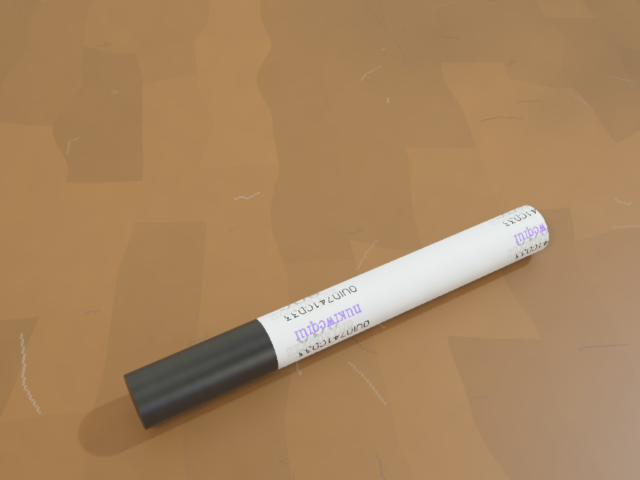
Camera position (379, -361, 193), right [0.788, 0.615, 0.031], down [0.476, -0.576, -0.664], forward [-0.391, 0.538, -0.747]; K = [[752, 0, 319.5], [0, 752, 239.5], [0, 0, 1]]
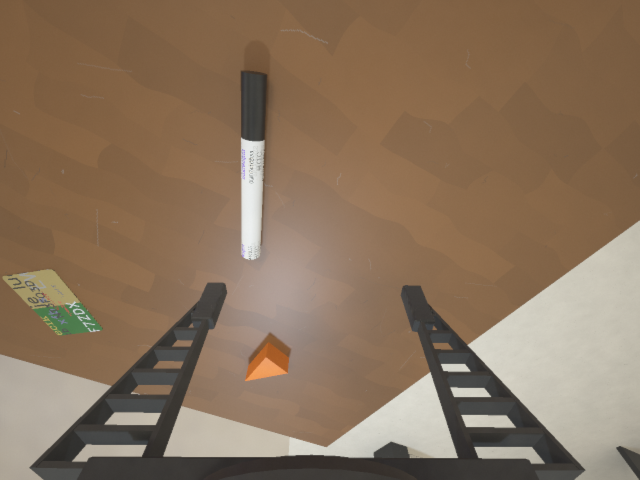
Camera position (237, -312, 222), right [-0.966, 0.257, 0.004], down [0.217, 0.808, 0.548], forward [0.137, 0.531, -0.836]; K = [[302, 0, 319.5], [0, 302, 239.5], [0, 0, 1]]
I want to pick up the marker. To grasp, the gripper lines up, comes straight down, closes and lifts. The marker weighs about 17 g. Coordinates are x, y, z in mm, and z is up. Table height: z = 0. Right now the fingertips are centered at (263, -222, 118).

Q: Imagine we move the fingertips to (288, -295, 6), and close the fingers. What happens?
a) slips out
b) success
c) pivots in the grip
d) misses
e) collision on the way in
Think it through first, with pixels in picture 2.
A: Open fingertips: (187, 96) and (310, 98)
Their height above the table: 6 mm
Way in: clear.
The fingers overlap it by 10 mm from their tips.
Width at the pads: 16 mm
Once gripped, the pads press on it about 5° from head-on.
Weight: about 17 g
Center of mass: (252, 178), 55 mm horizontally from the middle of where it's gripped
The pads can hold that.
Answer: b

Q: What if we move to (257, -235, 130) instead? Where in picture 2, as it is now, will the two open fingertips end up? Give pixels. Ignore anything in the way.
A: (221, 279) and (421, 282)

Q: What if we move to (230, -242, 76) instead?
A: (289, 191) and (441, 194)
